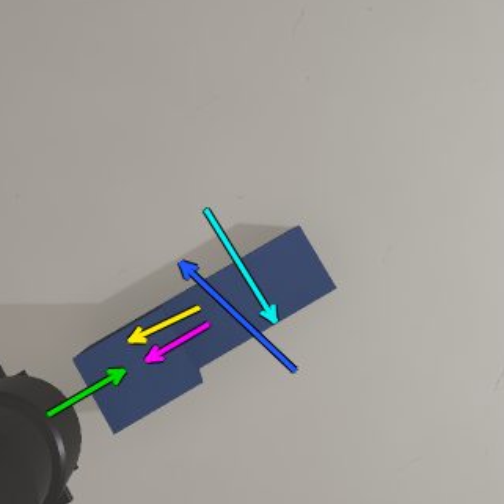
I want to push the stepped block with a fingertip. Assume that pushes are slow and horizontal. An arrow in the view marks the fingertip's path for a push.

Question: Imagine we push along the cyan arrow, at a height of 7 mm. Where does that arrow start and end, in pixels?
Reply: From (206, 210) to (274, 320)

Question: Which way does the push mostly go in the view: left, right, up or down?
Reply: down

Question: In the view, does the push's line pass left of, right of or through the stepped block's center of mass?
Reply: Right of it

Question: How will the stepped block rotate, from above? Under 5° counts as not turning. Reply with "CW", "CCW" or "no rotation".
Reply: CW
